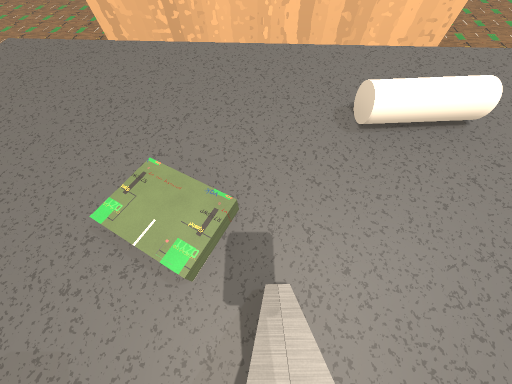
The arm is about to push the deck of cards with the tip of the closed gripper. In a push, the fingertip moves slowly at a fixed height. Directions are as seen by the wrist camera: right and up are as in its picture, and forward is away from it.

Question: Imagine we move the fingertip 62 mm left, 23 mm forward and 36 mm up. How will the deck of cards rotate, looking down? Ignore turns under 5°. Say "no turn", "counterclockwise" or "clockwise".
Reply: no turn

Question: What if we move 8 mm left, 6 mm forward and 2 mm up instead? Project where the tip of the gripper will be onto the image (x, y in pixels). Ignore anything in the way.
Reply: [264, 282]

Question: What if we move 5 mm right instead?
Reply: [284, 290]

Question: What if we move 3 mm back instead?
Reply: [277, 293]

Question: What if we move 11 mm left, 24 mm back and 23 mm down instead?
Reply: [259, 360]

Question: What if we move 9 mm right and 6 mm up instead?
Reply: [292, 281]

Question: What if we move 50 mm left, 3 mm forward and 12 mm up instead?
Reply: [197, 270]
